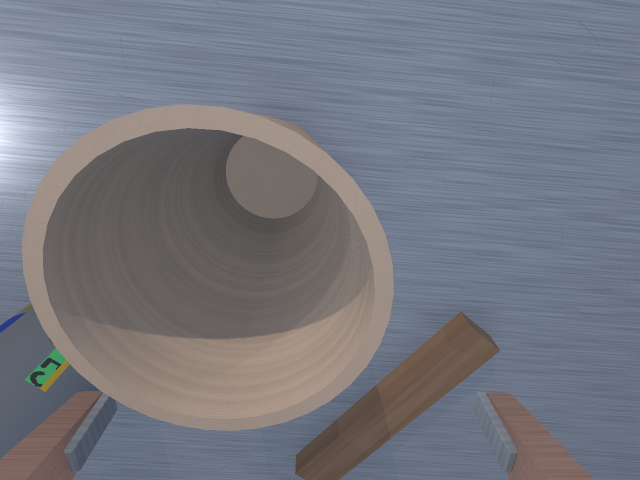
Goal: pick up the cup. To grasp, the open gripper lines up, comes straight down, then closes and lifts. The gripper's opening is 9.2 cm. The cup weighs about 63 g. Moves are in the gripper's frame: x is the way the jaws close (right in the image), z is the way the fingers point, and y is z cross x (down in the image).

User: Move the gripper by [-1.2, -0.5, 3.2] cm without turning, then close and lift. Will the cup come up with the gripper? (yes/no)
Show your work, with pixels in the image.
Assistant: Open fingertips: [123, 311] and [402, 313]
Their height above the table: 6.2 cm
Way in: clear.
The fingers overlap it by 4.6 cm from their tips.
They meet a corner or a slope.
That's too steep for friction to hold.
Answer: no

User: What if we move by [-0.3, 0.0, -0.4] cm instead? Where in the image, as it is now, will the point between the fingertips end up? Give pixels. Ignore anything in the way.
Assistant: [285, 413]

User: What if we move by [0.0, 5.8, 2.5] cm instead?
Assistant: [300, 466]

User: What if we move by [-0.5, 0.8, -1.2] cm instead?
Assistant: [274, 464]

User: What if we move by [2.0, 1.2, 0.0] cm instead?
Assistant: [371, 433]

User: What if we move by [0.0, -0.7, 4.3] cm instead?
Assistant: [302, 291]

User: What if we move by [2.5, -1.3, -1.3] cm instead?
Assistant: [409, 399]

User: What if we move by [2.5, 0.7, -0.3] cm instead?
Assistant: [393, 429]

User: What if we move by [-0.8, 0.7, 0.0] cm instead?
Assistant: [267, 418]
